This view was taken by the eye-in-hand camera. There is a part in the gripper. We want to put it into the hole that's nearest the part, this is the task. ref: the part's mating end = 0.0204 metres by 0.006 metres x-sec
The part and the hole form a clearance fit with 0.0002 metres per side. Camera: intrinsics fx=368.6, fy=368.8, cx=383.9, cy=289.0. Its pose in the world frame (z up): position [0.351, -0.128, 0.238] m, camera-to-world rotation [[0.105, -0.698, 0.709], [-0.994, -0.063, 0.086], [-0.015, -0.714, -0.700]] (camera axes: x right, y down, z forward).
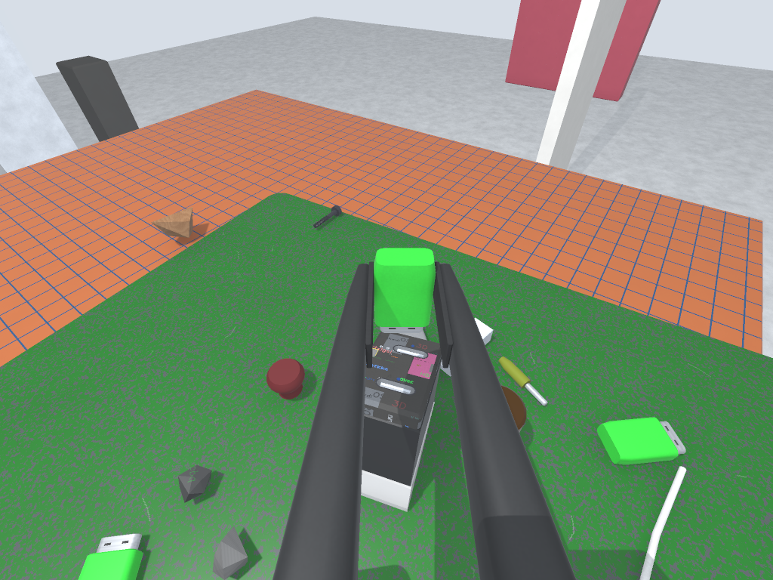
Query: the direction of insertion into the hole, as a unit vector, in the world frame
[-0.31, 0.07, -0.95]

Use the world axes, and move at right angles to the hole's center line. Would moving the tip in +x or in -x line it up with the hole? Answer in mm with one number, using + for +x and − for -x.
3.1

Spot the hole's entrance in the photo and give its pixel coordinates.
(395, 386)

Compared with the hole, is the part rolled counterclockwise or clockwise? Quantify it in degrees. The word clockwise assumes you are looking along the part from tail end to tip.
Counterclockwise, 18 degrees

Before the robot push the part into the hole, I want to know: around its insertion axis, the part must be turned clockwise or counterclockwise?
Clockwise

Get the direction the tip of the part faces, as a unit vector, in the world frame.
[-0.02, 0.01, -1.00]

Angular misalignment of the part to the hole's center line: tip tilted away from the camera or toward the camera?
Away

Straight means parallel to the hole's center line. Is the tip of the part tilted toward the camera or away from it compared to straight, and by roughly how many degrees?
Away from the camera, 17°

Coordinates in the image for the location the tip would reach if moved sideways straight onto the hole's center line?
(403, 325)

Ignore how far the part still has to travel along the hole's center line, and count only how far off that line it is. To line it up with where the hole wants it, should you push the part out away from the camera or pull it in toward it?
Push out

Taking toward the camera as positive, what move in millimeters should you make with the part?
-3.2 mm

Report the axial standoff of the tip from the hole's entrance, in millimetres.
38.4 mm

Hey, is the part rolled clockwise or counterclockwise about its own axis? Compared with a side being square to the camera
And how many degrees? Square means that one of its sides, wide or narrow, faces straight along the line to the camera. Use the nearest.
Counterclockwise, 4 degrees

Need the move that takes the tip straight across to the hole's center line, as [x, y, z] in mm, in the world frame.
[3.1, -0.7, -1.0]

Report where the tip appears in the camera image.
(401, 328)

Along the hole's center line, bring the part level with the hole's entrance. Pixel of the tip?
(393, 390)

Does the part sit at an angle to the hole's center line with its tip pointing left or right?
Right

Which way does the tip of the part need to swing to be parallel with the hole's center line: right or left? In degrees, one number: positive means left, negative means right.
3

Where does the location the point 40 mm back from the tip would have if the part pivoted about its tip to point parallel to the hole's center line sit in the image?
(411, 249)

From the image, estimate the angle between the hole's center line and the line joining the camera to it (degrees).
49 degrees

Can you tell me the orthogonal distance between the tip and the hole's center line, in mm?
3.3 mm
